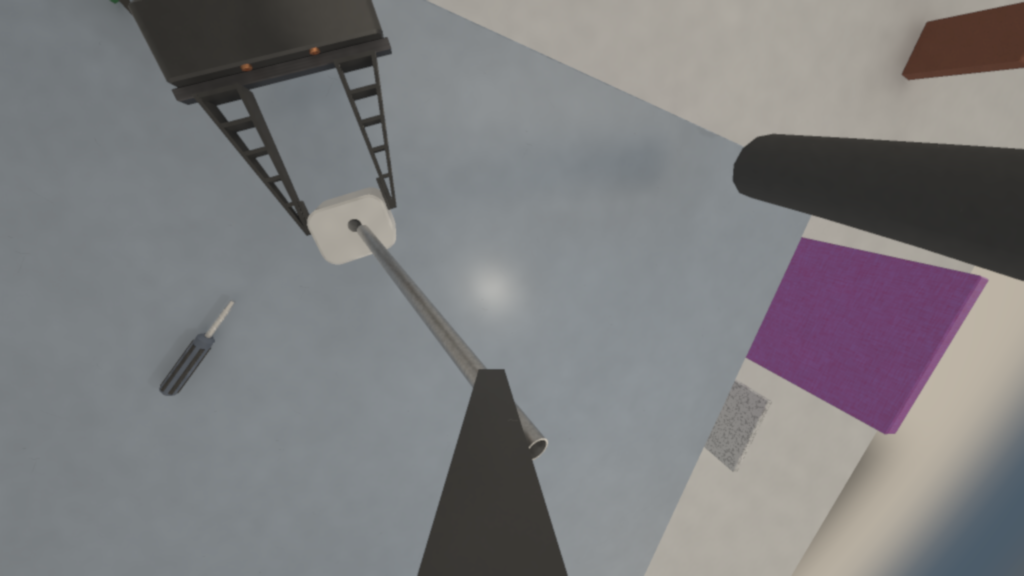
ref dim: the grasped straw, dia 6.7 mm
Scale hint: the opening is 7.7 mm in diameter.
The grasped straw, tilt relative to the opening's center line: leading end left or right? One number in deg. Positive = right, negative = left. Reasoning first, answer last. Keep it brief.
Leading end at (363, 230)
50 mm back along its center line: (391, 266)
If it were straight, that would be at (356, 256)
The difference has a component of 33.3 px right
At about 2.41 px/mm, that's 33.3 / 2.41 = 13.8 mm
Its tail end leans asin(13.8 / 50) = 16° that way, so its leading end points left
Answer: -16

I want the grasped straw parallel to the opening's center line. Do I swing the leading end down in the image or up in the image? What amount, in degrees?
8° down

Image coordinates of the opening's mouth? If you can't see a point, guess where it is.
(354, 225)

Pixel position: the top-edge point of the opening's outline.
(353, 218)

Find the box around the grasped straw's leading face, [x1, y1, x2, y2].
[356, 224, 369, 236]

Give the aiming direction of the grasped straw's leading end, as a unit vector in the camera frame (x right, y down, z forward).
[-0.54, -0.43, 0.72]

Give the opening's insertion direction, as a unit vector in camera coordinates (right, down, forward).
[-0.29, -0.35, 0.89]

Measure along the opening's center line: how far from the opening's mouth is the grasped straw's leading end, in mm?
Unclear from nearly end-on: roughly 8 to 33 mm. A look from the side would help.

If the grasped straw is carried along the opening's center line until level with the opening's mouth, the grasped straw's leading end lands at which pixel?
(364, 225)
